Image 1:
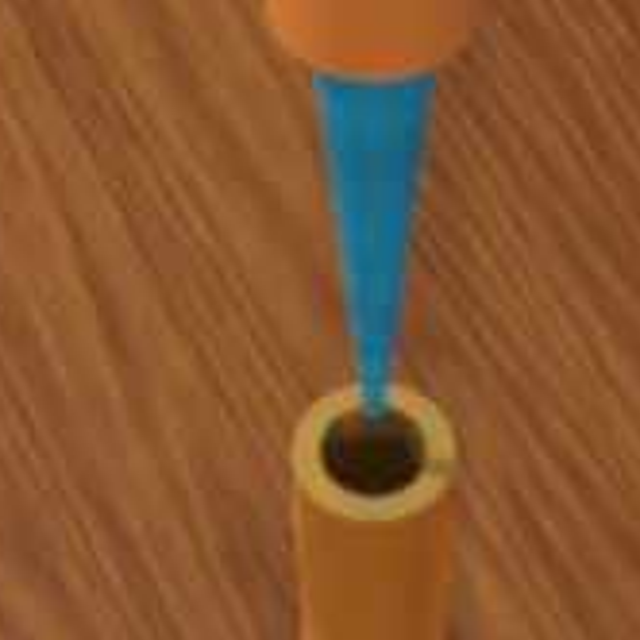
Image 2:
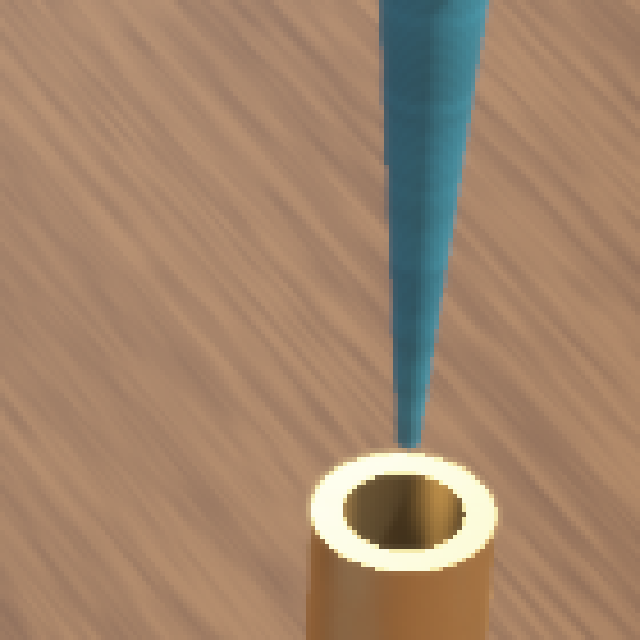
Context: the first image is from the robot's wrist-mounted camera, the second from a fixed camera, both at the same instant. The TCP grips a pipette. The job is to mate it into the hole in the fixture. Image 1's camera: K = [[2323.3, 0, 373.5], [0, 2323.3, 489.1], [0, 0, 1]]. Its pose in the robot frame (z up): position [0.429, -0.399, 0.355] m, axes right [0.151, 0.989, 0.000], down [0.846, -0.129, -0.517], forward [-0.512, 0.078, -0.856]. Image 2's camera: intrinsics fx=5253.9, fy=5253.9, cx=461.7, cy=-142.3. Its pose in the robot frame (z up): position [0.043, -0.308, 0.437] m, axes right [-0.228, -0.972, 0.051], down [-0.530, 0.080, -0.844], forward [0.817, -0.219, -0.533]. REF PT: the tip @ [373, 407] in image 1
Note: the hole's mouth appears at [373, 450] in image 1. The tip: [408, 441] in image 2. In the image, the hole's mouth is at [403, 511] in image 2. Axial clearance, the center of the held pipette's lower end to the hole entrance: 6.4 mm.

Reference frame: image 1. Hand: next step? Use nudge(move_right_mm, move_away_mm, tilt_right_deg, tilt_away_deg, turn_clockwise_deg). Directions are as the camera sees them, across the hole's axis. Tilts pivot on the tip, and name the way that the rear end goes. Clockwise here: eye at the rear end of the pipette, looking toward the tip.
nudge(0.0, 0.0, 0, 0, 0)
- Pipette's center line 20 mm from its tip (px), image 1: [373, 254]
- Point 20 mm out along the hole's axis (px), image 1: [373, 307]
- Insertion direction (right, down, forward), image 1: [0.00, 0.52, 0.86]
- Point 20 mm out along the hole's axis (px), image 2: [416, 290]
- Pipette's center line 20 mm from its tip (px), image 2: [421, 216]
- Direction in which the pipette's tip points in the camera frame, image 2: [-0.05, 0.84, 0.54]
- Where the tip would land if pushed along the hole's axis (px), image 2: [403, 511]
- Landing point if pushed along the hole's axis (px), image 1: [373, 450]
